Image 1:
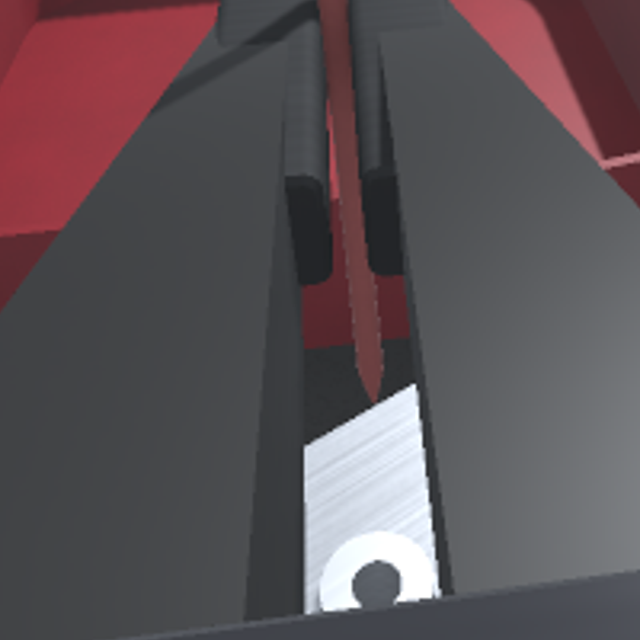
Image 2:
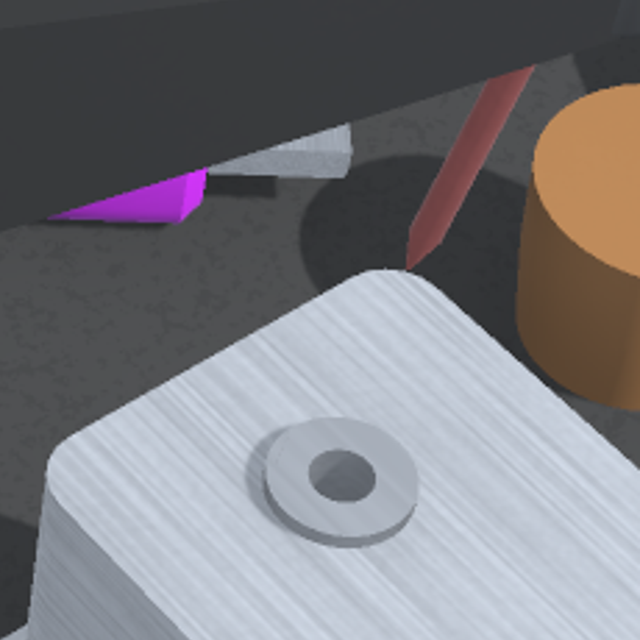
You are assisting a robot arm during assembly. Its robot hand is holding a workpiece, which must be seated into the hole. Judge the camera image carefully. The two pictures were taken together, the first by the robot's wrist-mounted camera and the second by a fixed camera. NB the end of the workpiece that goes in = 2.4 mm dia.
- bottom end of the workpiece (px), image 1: (374, 402)
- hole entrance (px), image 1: (377, 584)
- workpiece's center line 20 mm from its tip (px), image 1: (354, 214)
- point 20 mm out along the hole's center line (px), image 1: (361, 456)
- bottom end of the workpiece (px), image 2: (407, 268)
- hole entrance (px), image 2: (342, 475)
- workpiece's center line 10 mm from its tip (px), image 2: (458, 172)
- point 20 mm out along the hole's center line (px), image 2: (381, 311)
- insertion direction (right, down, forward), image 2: [0.00, 0.64, 0.77]
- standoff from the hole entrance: 26.7 mm
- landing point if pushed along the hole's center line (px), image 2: (352, 492)
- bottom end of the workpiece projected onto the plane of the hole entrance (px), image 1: (393, 578)
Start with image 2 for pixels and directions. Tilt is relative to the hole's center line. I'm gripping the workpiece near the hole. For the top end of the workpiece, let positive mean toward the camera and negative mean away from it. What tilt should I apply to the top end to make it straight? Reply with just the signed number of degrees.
5
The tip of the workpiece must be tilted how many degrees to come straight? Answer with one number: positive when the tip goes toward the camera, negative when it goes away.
-5°
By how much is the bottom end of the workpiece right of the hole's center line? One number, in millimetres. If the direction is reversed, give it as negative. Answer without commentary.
1.1
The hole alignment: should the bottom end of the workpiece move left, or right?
left
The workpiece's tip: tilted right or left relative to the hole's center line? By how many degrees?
11° left
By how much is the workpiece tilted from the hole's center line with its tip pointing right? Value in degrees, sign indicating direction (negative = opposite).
-11
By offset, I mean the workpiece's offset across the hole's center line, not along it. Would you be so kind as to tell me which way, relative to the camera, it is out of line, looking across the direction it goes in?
Toward the camera
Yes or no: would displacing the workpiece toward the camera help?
No
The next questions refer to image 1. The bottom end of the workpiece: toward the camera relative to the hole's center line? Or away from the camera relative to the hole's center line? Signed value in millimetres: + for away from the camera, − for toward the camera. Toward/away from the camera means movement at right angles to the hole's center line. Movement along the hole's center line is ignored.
0.4
